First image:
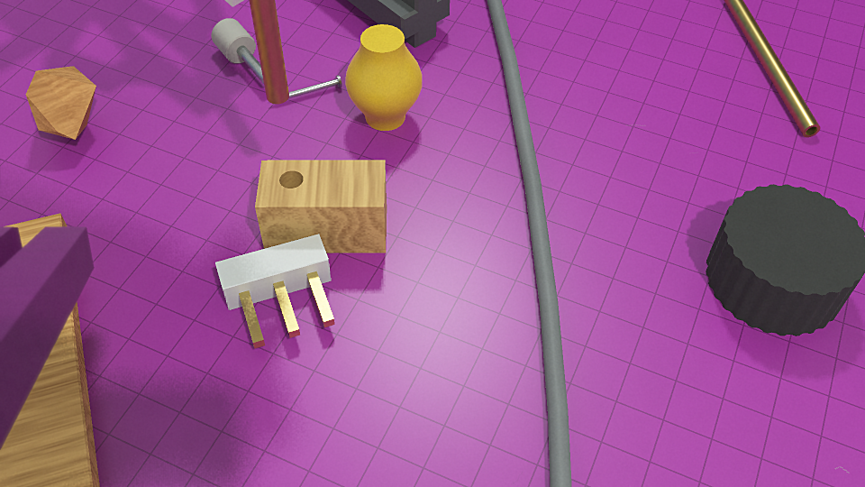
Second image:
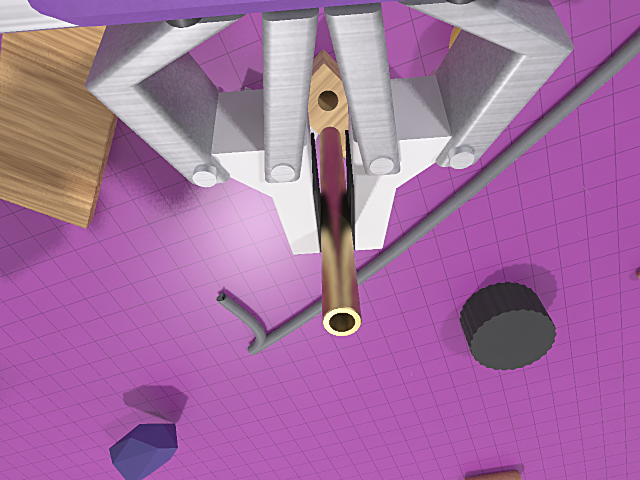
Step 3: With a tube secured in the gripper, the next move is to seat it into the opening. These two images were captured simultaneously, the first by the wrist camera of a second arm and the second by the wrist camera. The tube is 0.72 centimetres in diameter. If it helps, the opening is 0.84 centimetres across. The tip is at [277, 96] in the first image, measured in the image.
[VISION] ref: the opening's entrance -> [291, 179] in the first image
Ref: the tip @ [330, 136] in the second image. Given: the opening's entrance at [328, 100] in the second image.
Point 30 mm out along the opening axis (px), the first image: [281, 117]
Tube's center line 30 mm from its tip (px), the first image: [265, 18]
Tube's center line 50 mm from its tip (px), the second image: [334, 209]
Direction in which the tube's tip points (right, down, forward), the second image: [-0.01, -0.56, 0.83]
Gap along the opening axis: 39.2 mm
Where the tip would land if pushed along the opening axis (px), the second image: [327, 101]
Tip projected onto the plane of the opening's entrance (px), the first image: [291, 180]
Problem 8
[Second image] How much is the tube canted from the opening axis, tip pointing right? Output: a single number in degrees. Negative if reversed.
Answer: +0.1
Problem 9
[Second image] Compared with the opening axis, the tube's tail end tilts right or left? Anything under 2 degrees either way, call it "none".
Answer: none
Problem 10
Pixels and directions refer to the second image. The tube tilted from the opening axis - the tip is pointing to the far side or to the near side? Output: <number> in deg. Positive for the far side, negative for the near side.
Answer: 0.0
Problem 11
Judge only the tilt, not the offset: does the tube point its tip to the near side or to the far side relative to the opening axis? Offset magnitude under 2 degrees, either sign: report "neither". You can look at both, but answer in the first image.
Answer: neither
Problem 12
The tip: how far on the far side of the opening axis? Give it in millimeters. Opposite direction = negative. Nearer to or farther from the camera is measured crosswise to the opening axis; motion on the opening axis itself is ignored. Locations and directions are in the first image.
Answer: -0.3
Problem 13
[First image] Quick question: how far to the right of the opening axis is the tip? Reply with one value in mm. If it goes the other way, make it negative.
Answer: 0.0
